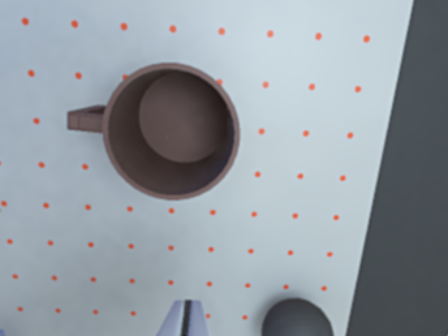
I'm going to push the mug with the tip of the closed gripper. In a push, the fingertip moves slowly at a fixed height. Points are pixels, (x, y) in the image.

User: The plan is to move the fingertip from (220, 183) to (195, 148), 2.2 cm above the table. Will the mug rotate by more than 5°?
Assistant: No
